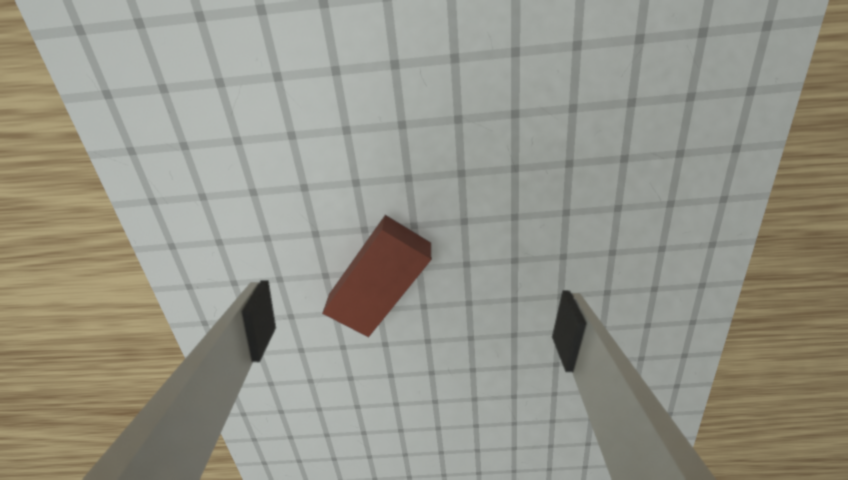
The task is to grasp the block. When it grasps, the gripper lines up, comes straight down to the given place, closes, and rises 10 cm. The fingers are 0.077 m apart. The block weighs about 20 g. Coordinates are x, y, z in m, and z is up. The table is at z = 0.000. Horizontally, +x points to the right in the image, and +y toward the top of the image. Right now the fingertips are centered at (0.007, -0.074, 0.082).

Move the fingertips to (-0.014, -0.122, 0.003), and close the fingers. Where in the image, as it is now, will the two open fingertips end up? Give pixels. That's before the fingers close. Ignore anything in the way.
(296, 287) and (454, 292)

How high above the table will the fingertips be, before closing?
0.003 m

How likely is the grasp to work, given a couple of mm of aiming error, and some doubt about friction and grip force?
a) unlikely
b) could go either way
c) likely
c

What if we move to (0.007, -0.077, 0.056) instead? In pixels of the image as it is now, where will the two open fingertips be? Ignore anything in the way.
(300, 263) and (533, 271)

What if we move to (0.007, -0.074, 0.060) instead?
(295, 262) and (537, 270)
